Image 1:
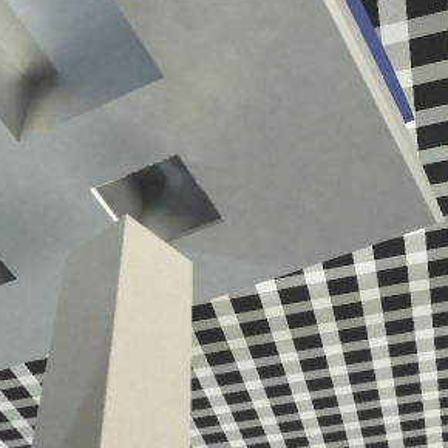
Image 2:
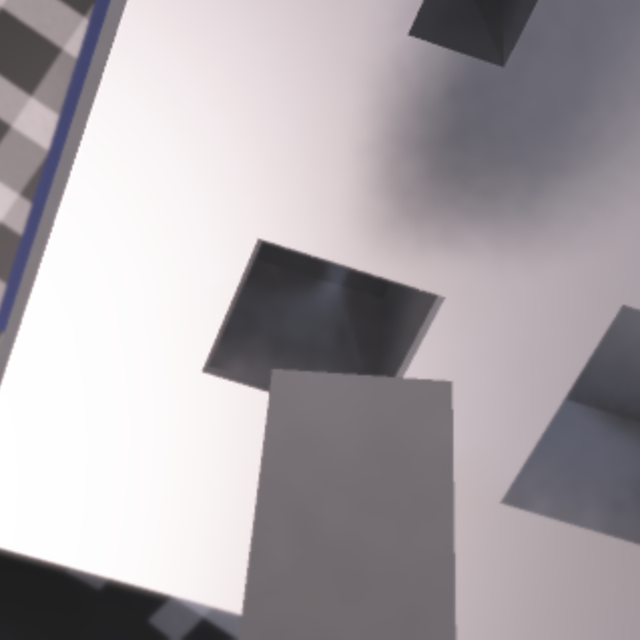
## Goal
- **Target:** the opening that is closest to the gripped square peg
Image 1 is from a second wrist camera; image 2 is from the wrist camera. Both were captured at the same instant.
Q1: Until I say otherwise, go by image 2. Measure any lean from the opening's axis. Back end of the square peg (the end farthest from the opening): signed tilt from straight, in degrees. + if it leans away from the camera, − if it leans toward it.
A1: -2°
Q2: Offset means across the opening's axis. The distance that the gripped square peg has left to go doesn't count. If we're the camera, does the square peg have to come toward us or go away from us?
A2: away from us
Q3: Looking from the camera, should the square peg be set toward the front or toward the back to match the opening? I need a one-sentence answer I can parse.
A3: It should be set toward the back.
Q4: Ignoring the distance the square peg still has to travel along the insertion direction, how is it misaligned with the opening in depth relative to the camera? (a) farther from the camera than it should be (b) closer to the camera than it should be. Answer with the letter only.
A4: b
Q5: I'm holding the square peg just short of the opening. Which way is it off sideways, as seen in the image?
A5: Right.
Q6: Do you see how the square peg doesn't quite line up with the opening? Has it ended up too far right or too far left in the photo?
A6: It's ended up too far right.
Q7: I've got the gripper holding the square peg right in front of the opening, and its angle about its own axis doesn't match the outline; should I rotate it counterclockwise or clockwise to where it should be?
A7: Rotate it 17° clockwise.
